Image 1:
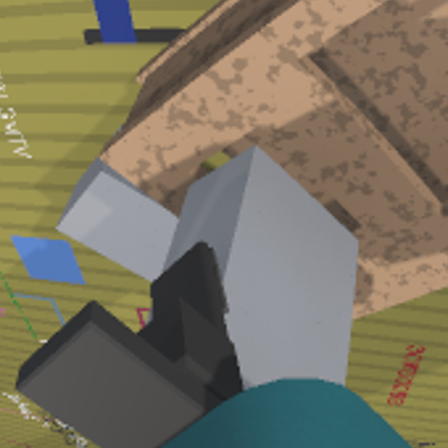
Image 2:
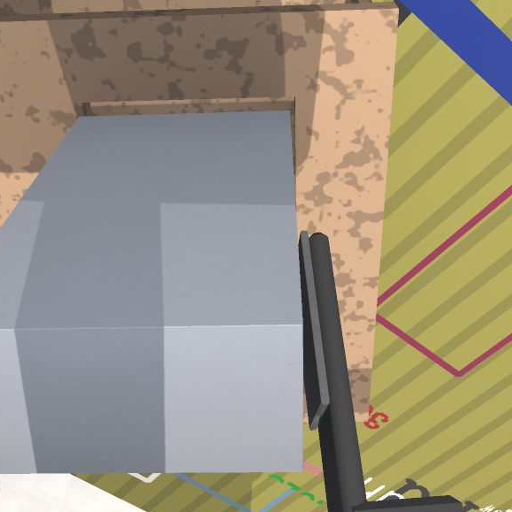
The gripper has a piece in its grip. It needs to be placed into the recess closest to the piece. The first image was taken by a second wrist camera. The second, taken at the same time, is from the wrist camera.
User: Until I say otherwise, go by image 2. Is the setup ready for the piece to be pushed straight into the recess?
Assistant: Yes. It's lined up and straight, so guide it straight in.
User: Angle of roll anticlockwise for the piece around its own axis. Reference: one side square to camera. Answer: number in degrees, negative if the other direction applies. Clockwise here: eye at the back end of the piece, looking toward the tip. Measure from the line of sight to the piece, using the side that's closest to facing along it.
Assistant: 18
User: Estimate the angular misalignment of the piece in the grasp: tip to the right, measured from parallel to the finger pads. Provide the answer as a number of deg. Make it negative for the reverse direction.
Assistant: 6
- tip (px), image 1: (275, 212)
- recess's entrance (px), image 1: (277, 199)
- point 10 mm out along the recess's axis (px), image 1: (273, 225)
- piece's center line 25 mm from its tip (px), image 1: (261, 285)
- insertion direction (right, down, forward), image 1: [0.25, -0.80, 0.55]
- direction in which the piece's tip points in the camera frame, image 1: [0.25, -0.80, 0.54]
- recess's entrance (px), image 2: (193, 158)
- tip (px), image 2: (189, 169)
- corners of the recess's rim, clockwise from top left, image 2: (81, 102), (295, 96), (296, 210), (102, 213)
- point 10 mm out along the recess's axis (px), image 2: (187, 179)
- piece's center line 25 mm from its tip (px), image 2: (173, 232)
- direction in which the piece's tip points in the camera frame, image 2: [0.02, -0.51, 0.86]
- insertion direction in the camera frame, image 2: [0.03, -0.52, 0.86]
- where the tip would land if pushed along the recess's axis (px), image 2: (192, 158)
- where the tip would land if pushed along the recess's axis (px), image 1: (278, 199)
